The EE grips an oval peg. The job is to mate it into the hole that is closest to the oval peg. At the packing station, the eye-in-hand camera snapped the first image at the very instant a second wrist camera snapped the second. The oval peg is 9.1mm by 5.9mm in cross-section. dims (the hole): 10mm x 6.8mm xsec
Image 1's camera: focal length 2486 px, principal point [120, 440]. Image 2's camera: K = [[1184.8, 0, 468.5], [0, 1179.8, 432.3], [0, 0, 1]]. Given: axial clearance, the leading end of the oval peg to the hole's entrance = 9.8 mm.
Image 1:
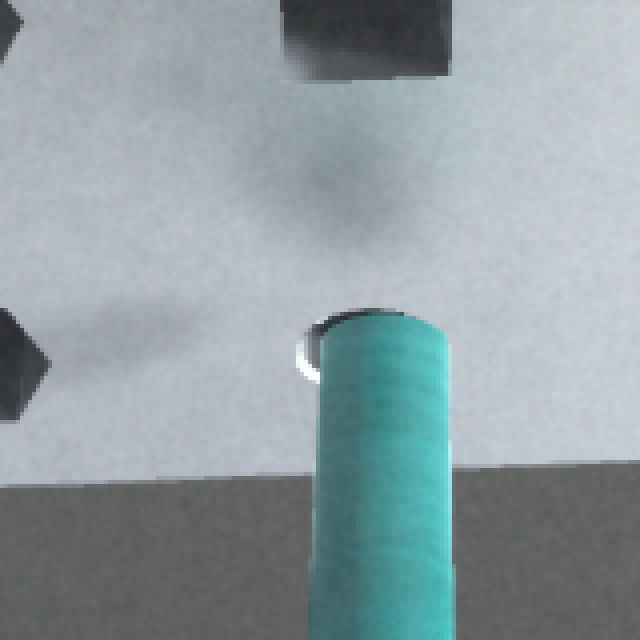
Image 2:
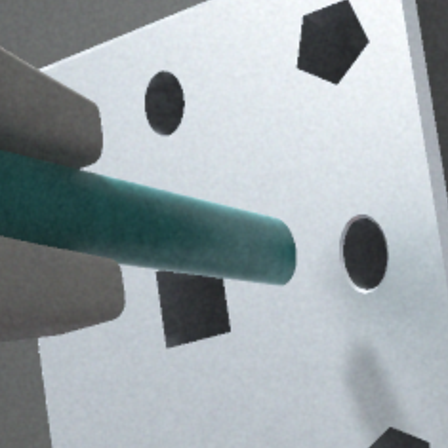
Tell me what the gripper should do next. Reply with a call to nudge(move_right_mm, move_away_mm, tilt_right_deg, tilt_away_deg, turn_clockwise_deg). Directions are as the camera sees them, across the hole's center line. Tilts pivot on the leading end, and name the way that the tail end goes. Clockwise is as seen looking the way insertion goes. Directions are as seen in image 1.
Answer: nudge(-1.3, 7.3, 5, -5, 0)
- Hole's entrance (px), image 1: [367, 350]
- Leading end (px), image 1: [384, 344]
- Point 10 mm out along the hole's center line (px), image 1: [376, 429]
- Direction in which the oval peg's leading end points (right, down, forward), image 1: [0.09, -0.67, 0.74]
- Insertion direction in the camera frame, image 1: [0.01, -0.60, 0.80]
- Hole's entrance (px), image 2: [363, 253]
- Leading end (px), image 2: [276, 251]
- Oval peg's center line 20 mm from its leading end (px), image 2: [193, 235]
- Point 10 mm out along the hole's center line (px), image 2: [324, 242]
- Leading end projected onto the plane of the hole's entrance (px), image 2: [317, 262]
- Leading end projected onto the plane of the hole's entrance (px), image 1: [375, 268]

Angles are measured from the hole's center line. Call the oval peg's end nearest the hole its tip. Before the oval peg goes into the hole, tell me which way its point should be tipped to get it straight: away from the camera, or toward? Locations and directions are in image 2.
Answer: Toward

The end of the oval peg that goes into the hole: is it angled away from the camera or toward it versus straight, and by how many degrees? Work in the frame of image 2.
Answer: Away from the camera, 7°

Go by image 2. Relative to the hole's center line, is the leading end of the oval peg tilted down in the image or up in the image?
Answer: Up

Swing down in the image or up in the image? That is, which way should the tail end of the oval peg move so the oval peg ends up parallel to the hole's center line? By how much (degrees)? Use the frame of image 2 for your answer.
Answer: 2° up

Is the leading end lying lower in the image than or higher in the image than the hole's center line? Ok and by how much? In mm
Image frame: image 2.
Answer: 3 mm lower

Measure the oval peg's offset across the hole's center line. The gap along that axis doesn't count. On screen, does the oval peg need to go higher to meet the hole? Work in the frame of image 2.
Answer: Yes
